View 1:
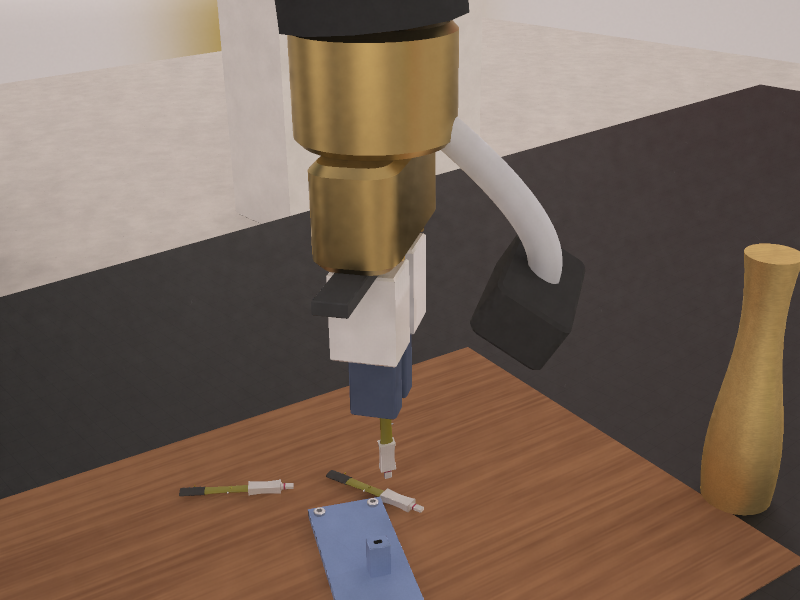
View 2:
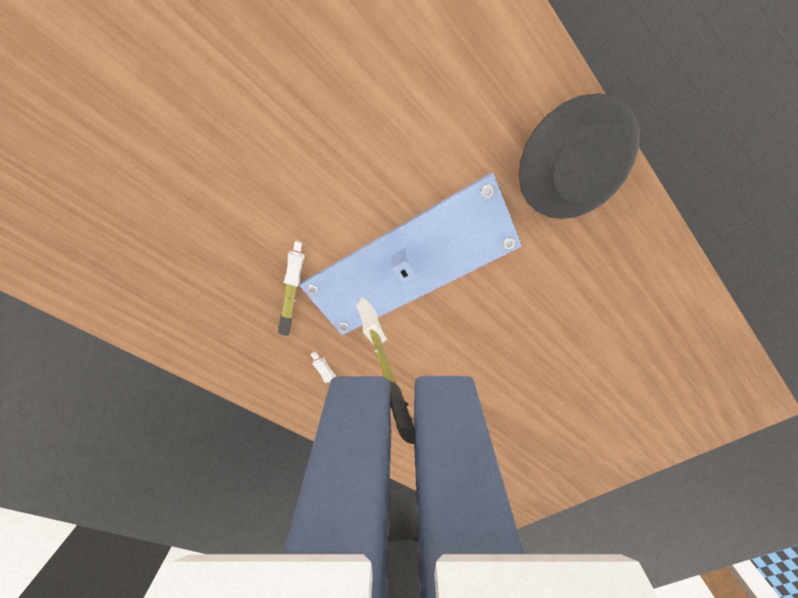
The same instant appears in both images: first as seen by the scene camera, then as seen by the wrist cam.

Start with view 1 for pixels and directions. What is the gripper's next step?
Tilt the held piece's rear end 15° away from the viewer, pivoting on its tip. Move the held piece 5.7 mm to the left and 15.4 mm toward the viewer. Then guide it straight in.

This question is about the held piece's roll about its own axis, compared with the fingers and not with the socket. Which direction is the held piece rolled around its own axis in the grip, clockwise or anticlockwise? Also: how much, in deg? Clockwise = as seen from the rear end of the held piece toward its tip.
Hard to tell from this view: somewhere between 23° anticlockwise and 54° anticlockwise. A closer look or another angle would help.

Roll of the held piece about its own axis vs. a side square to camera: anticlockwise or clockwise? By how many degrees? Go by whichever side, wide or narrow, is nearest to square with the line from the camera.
Unclear from this view: somewhere between 12° clockwise and 37° anticlockwise. I'd look again from closer, or from another side.
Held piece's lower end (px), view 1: [388, 476]
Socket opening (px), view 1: [378, 541]
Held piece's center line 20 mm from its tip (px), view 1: [386, 449]
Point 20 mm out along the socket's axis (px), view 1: [377, 508]
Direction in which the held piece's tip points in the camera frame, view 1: [0.02, 0.77, 0.64]
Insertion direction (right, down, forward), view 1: [0.01, 0.91, 0.42]
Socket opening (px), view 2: [404, 273]
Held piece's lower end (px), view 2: [363, 300]
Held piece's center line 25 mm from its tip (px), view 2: [375, 335]
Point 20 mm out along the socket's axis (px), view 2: [404, 294]
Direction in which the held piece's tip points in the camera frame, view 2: [-0.25, -0.44, 0.86]
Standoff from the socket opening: 26.9 mm
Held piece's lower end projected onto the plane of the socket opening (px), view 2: [369, 271]
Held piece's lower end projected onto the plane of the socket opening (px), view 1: [388, 521]
